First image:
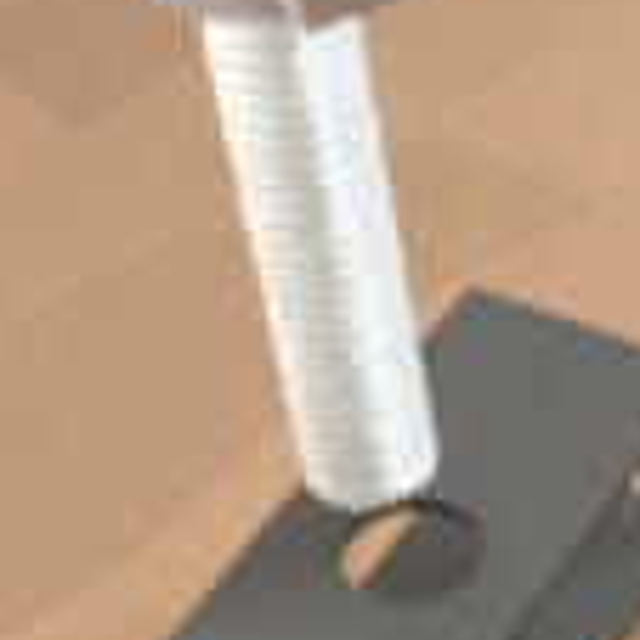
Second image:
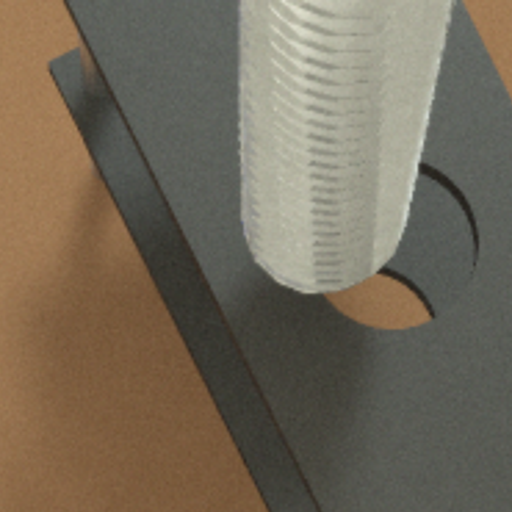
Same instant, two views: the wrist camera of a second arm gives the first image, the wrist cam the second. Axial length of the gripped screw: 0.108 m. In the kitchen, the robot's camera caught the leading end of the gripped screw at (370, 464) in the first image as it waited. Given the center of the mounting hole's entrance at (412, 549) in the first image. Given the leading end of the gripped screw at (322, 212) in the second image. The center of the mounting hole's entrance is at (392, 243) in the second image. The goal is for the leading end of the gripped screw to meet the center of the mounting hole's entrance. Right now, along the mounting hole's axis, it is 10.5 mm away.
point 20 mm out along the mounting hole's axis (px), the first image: (402, 455)
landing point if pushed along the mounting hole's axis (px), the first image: (376, 513)
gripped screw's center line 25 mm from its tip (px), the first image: (344, 340)
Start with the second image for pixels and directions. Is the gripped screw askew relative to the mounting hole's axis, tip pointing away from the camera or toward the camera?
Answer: away
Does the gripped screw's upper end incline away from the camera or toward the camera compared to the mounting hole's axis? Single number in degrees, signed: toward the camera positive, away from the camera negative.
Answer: 3
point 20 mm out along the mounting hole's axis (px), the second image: (413, 174)
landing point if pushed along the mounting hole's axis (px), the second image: (316, 246)
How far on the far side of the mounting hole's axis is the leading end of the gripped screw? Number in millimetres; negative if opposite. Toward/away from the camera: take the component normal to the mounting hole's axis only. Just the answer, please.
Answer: -3
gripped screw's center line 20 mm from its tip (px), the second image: (329, 145)
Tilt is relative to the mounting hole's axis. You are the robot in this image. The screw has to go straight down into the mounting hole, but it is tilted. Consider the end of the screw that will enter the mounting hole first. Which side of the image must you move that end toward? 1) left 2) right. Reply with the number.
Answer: 1
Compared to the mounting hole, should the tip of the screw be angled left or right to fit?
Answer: Left.
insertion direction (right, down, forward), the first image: [0.04, 0.70, 0.71]
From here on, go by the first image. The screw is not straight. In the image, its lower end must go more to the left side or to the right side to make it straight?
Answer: left
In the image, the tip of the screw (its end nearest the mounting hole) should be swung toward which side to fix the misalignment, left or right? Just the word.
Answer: left
